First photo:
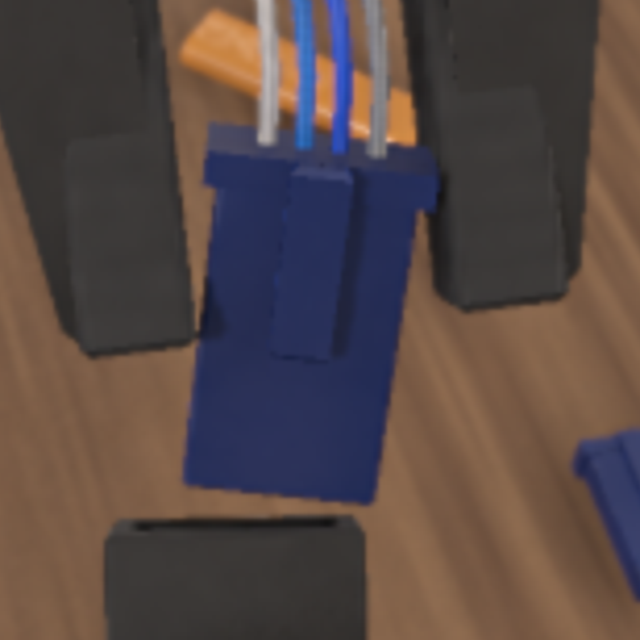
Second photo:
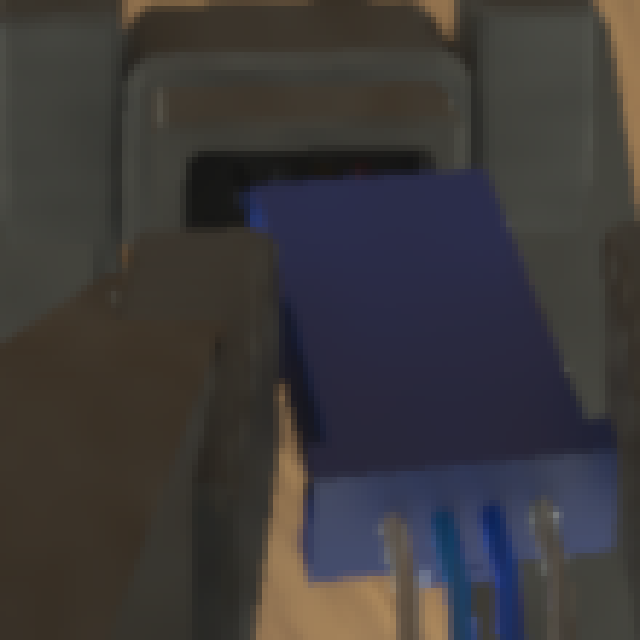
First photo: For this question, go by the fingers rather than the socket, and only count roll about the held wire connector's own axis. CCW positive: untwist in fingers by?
+5°
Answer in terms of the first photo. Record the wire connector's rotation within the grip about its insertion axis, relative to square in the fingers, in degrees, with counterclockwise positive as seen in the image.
-5°
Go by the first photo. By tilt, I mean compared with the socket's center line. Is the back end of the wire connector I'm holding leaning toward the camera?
Yes.
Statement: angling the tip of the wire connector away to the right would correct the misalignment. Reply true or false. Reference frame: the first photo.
true
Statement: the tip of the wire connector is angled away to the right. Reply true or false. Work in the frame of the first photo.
false
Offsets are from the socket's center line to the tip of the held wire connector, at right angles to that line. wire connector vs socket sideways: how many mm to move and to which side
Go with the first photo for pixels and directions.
2.5 mm, left
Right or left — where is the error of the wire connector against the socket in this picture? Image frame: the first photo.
Right
